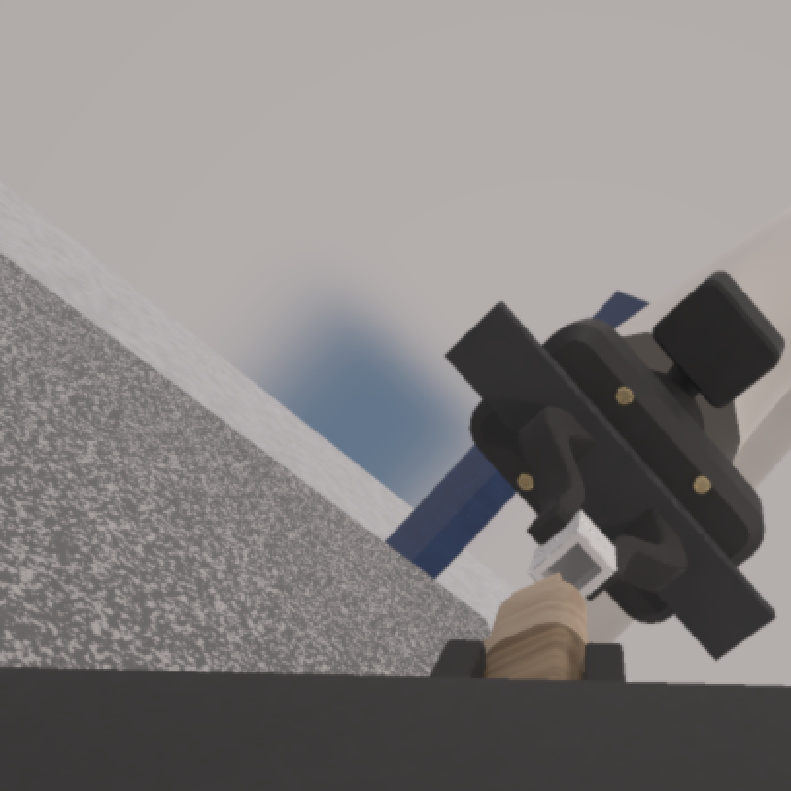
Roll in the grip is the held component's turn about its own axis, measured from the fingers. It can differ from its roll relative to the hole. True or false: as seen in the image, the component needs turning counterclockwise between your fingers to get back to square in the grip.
False
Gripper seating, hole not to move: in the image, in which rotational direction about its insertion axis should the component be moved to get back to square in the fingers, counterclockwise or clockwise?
Clockwise
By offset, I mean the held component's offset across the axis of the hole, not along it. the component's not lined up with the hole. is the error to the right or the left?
to the left
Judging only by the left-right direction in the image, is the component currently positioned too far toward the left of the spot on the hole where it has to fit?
Yes
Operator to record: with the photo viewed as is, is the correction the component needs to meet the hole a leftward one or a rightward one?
Rightward
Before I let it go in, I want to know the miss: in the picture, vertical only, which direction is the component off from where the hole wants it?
Up
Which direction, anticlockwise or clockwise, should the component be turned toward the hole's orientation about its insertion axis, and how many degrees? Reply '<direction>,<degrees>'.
anticlockwise,17
